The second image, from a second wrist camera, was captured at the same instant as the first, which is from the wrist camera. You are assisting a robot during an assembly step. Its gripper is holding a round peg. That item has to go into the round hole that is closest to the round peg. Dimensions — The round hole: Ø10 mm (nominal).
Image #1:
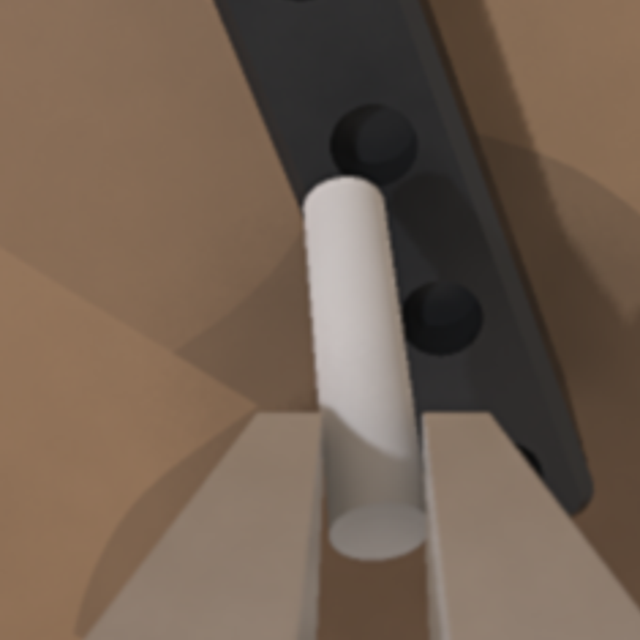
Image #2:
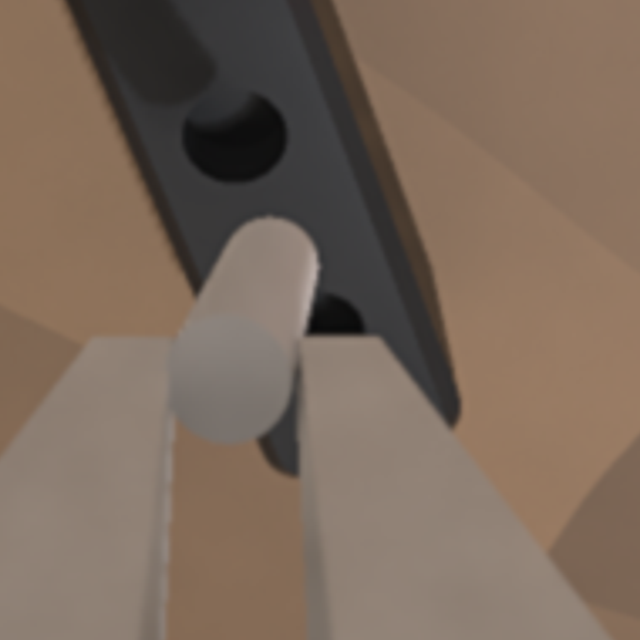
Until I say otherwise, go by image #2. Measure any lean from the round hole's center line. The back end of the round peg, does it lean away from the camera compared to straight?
No

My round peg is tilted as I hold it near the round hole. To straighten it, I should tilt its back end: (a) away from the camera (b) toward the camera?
a

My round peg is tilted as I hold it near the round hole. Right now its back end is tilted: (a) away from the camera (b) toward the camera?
b

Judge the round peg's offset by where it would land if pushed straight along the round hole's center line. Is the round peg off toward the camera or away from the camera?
away from the camera

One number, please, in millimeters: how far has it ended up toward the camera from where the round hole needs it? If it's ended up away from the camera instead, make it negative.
-1.4 mm

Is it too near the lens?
No

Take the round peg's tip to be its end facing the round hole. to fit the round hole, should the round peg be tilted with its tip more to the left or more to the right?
left

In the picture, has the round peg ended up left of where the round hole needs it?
No

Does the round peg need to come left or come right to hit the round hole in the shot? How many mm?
Left, 2.9 mm
